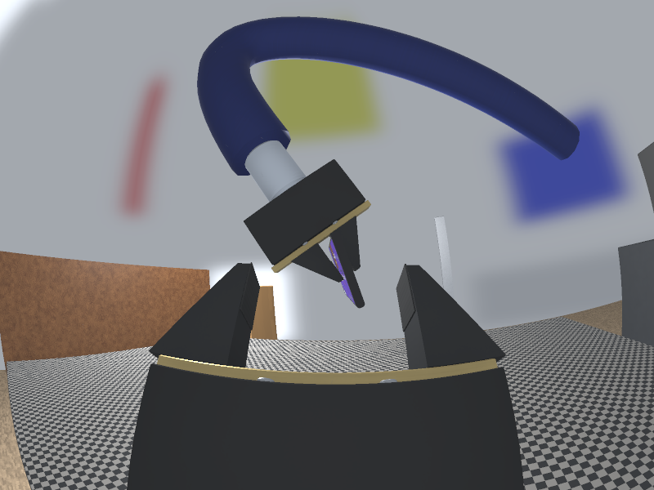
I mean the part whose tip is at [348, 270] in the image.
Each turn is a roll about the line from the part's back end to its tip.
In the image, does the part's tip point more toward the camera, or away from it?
Toward

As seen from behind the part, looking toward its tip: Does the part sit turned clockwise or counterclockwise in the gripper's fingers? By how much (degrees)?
Counterclockwise, 16 degrees

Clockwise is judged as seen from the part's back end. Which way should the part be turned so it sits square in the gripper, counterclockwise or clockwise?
Clockwise
